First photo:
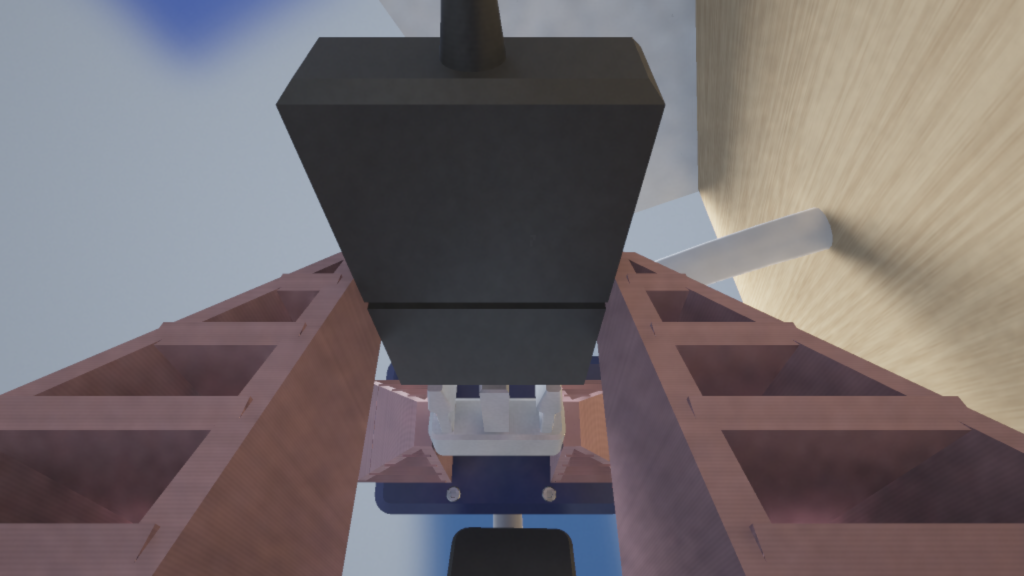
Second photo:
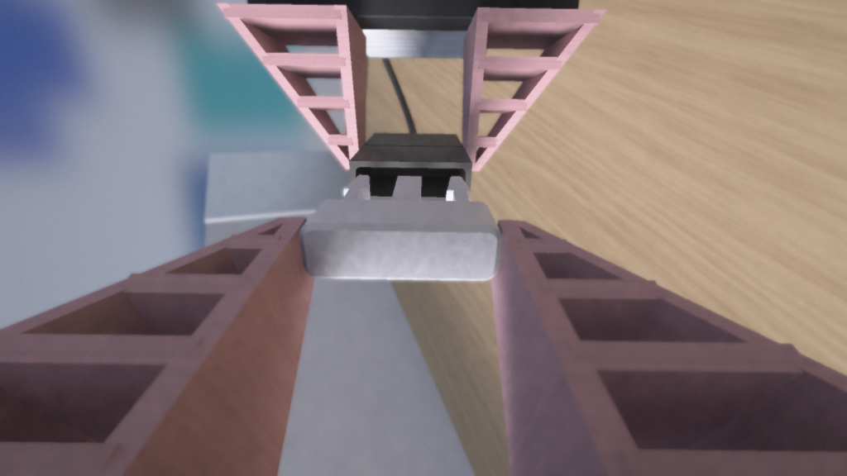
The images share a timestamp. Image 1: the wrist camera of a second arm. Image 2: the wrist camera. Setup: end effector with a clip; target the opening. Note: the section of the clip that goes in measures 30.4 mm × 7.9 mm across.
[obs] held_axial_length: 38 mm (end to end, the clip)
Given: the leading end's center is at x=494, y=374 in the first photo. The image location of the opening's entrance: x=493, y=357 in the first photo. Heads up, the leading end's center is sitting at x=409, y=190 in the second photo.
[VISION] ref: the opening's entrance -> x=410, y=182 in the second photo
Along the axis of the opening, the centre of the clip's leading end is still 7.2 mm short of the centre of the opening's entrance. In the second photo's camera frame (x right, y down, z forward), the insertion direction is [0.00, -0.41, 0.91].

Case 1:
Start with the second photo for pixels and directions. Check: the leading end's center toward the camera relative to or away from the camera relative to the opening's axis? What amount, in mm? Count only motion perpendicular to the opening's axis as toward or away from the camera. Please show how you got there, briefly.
The second photo: leading end at x=409, y=190, opening at x=410, y=182
The first photo: leading end at x=494, y=374, opening at x=493, y=357
Let g be the gap along the axis, d the offset away from the second photo's camera, and s the offset to the right in the second photo
s ≈ 0.0 mm
In the second photo it looks 2.0 mm out along the axis: 0.27 g + 0.96 d = 2.0
In the first photo it looks 3.5 mm out along the axis: 0.49 g - 0.87 d - 0.04 s = 3.5
Solving: g = 7.2 mm, d = 0.0 mm
Answer: 0.0 mm
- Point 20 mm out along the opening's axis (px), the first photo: x=496, y=400
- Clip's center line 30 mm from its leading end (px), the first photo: x=497, y=426
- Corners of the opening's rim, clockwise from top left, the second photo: x=355, y=166, x=466, y=168, x=464, y=197, x=357, y=196
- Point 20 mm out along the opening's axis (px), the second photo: x=407, y=205
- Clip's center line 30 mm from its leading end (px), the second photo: x=403, y=236
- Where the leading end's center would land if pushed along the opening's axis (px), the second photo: x=410, y=182
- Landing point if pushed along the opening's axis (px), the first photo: x=493, y=357
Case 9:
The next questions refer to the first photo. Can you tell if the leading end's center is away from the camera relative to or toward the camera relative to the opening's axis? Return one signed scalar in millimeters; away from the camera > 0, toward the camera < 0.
0.1
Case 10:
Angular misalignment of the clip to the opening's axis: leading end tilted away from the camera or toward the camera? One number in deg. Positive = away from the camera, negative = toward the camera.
0
